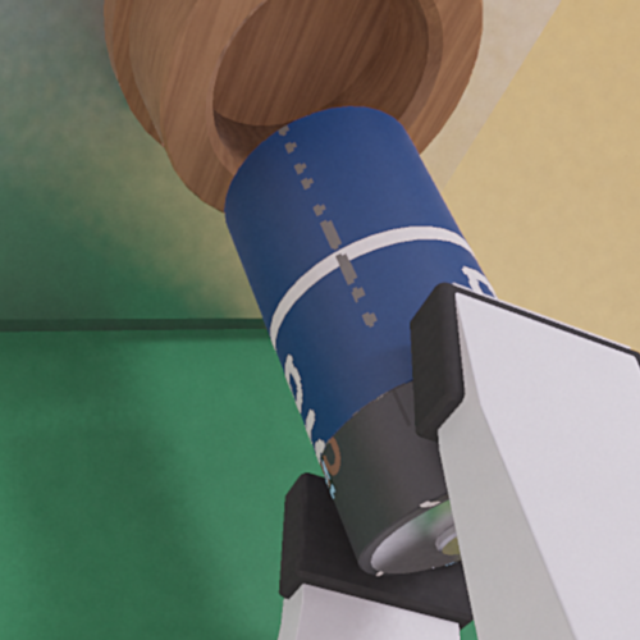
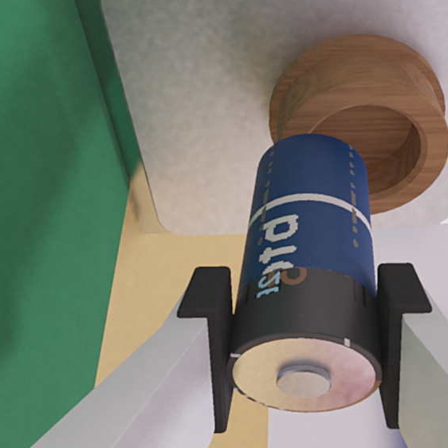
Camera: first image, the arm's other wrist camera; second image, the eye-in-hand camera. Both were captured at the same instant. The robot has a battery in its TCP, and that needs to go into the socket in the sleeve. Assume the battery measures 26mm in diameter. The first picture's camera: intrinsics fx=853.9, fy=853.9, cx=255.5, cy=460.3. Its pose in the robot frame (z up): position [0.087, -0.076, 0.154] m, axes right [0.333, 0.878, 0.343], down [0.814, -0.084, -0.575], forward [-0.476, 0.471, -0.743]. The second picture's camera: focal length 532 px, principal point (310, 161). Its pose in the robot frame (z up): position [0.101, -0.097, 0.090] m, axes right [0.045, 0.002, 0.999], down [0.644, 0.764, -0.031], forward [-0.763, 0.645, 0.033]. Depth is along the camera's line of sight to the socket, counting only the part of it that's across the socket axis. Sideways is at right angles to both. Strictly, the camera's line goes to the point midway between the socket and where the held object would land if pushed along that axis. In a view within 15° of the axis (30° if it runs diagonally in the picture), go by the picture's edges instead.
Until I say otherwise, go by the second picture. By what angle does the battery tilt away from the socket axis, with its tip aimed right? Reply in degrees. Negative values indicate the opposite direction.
4
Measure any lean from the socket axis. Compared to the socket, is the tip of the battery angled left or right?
Right.
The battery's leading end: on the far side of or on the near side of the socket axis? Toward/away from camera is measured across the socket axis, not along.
far side
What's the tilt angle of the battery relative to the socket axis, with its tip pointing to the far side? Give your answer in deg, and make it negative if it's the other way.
1
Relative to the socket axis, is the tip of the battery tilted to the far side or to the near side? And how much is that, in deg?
1 degree to the far side
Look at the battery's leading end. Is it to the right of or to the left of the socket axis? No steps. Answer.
left
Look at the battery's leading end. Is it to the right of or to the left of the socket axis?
left
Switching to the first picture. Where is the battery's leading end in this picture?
(318, 187)
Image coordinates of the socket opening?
(326, 90)
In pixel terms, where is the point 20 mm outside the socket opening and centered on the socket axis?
(394, 202)
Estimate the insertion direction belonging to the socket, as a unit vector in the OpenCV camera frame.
[-0.33, -0.81, 0.48]
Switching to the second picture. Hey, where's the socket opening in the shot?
(363, 156)
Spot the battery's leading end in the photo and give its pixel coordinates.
(311, 176)
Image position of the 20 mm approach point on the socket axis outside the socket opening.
(375, 218)
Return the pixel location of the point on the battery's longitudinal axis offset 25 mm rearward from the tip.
(308, 258)
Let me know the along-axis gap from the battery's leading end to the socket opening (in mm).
2.1
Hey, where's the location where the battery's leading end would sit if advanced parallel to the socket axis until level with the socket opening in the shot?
(311, 170)
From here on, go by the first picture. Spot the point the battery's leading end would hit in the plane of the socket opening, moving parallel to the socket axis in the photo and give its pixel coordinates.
(312, 177)
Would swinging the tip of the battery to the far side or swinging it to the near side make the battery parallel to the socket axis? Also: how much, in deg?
3 degrees to the far side
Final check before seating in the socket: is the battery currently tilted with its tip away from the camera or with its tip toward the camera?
It is tilted with its tip 3° toward the camera.
